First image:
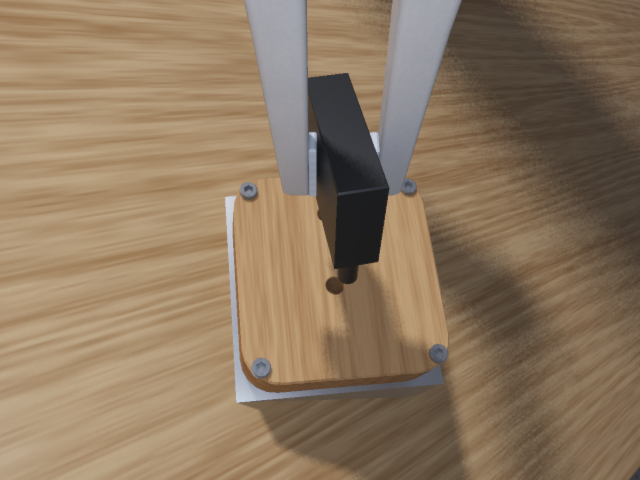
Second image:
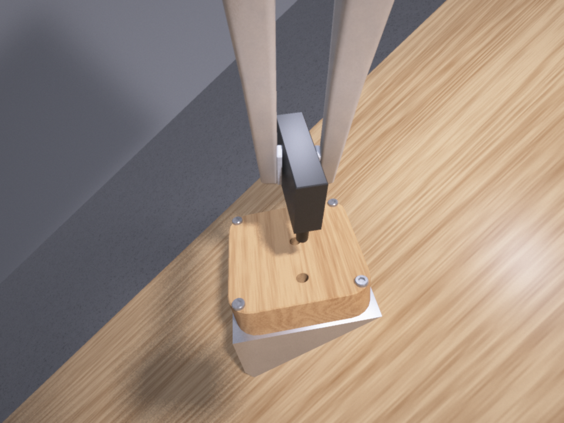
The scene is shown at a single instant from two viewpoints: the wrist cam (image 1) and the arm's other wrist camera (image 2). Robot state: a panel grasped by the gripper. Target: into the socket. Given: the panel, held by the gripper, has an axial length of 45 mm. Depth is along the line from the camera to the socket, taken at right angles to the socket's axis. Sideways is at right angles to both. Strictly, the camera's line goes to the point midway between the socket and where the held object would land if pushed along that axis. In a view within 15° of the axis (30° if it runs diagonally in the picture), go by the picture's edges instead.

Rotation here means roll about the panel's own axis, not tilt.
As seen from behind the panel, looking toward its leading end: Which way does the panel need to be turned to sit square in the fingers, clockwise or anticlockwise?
clockwise

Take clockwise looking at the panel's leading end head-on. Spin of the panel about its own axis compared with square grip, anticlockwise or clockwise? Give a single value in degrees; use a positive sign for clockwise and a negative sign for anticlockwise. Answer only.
11

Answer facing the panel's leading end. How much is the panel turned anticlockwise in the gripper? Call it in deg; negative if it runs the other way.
-11
